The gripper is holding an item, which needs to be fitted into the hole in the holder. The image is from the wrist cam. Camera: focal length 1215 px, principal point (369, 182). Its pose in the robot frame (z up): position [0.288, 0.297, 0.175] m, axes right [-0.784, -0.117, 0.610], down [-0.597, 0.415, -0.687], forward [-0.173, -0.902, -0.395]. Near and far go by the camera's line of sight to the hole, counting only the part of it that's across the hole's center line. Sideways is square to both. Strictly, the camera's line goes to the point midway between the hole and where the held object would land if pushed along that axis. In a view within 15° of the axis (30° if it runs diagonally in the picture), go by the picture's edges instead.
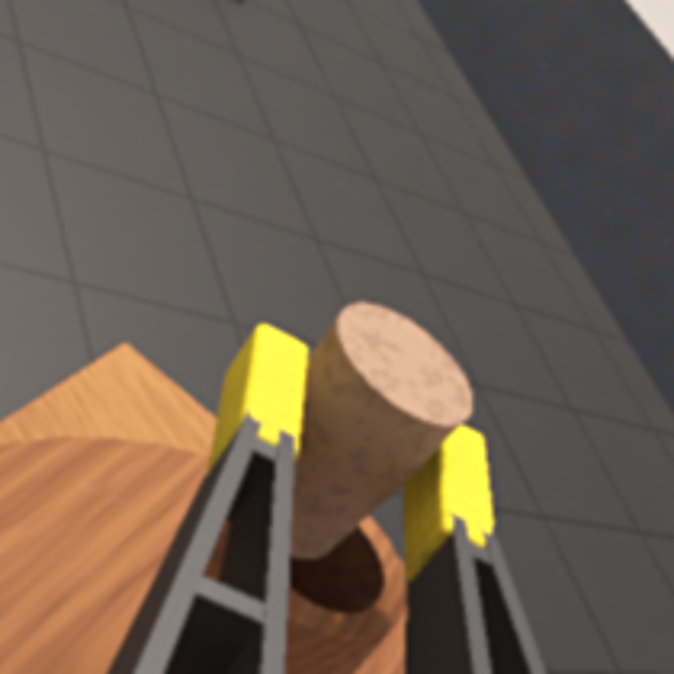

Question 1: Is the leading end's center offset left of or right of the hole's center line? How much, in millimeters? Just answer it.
7.8 mm left
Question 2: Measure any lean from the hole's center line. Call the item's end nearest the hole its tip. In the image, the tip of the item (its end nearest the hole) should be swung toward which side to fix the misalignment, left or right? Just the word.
right
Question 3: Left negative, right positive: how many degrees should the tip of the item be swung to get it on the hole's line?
2°
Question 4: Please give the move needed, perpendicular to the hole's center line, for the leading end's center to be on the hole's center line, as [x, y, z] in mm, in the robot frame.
[-7.8, 0.9, 0.9]
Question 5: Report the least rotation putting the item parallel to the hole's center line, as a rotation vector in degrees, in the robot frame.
[0, 2, 0]
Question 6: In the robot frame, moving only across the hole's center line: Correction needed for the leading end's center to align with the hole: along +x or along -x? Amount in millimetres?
7.8 mm -x
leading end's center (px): (284, 509)
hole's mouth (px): (321, 550)
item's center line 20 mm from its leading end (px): (362, 415)
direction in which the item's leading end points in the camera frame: [-0.56, 0.74, 0.37]
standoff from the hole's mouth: 2.4 mm
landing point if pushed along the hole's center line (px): (276, 520)
